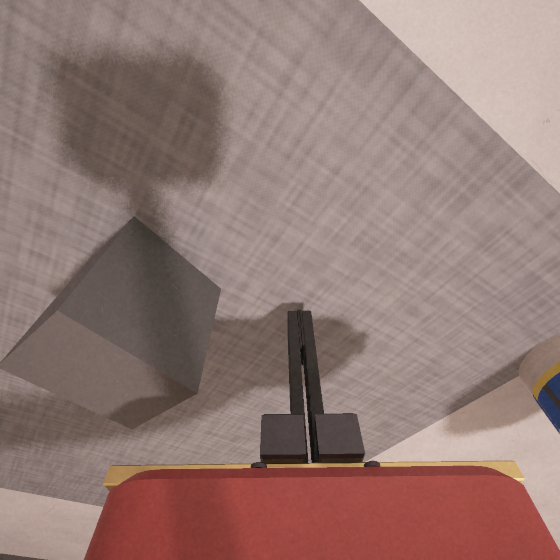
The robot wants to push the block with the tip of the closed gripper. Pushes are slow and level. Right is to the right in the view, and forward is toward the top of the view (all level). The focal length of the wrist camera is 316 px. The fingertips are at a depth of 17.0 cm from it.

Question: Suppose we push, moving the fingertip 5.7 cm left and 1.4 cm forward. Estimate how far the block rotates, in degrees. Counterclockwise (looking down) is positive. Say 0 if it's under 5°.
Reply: 0

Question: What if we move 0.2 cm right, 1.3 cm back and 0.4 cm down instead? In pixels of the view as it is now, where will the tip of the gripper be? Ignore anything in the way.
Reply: (300, 331)

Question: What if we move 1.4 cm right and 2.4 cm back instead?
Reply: (321, 349)
